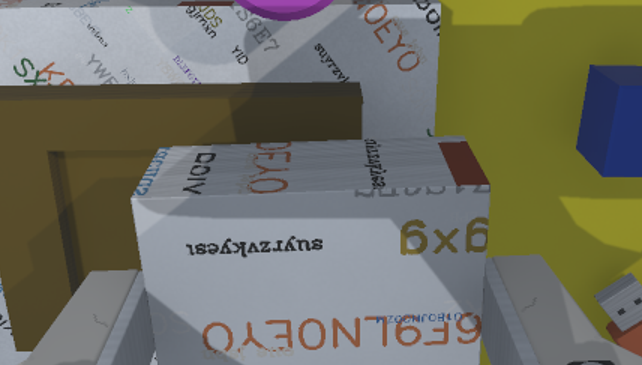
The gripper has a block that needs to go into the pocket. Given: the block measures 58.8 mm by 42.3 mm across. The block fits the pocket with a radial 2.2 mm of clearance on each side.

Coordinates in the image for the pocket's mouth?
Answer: (200, 242)

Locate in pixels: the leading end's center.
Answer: (316, 235)

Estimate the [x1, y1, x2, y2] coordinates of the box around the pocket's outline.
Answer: [46, 147, 337, 327]

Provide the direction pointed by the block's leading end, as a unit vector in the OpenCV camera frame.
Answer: [-0.02, -0.35, 0.94]

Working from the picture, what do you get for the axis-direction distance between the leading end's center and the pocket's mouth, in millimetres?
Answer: 14

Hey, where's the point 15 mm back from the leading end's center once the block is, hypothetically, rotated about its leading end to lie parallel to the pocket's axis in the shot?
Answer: (315, 279)

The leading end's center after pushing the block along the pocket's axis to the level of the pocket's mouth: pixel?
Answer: (316, 203)

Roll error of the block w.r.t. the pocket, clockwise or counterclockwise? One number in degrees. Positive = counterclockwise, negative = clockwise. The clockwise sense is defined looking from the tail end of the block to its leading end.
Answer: 2

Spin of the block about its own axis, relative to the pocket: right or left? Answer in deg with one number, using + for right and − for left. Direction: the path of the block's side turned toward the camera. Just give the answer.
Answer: -2

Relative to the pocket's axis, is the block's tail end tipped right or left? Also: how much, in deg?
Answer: 0°

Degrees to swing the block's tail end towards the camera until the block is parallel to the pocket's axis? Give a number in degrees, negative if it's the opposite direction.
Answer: 1

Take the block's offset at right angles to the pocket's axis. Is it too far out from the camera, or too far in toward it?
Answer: Too far in toward the camera, 15 mm.

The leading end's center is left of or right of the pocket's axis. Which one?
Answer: Right

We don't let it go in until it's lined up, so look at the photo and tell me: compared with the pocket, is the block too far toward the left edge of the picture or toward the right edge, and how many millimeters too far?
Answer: Toward the right edge, 25 mm
